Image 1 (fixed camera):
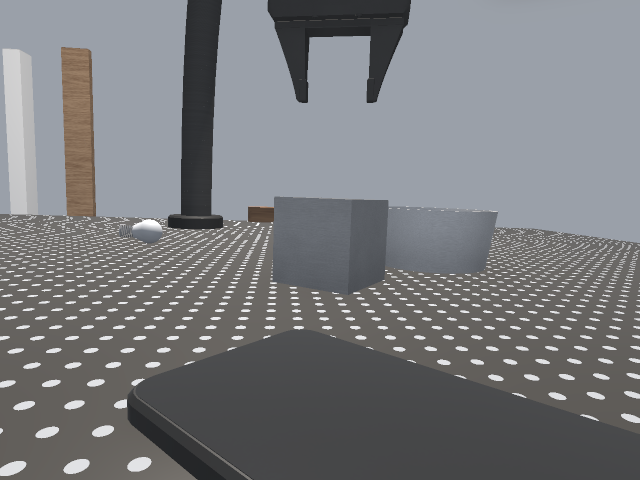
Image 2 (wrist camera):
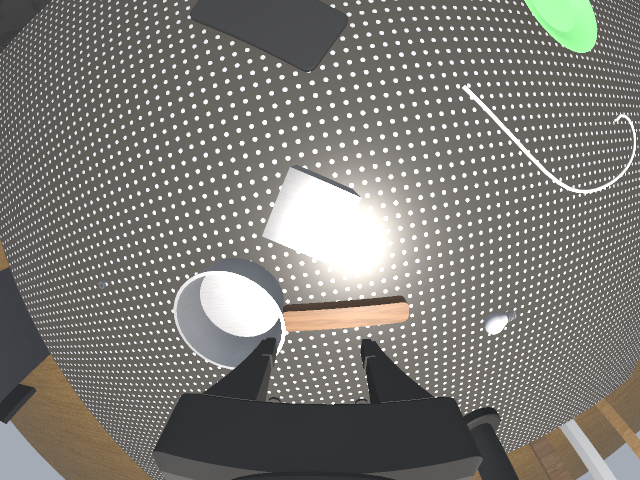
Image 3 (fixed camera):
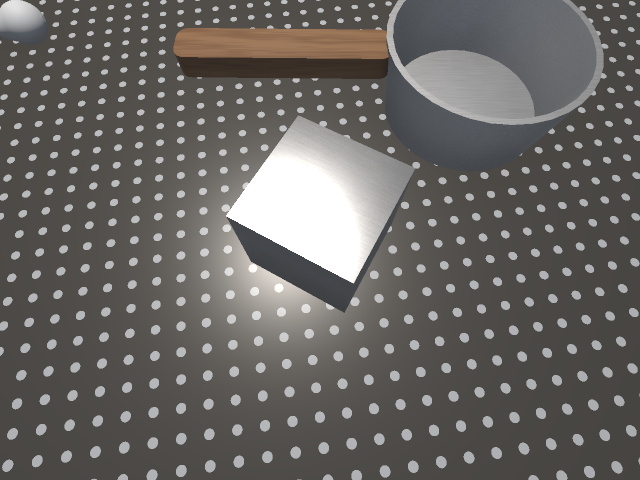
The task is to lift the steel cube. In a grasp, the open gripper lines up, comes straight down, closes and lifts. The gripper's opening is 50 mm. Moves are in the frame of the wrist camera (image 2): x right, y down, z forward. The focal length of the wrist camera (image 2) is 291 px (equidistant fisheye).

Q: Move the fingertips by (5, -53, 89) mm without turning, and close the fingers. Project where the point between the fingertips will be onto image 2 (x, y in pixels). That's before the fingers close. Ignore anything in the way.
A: (324, 251)

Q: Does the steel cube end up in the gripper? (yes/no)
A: no
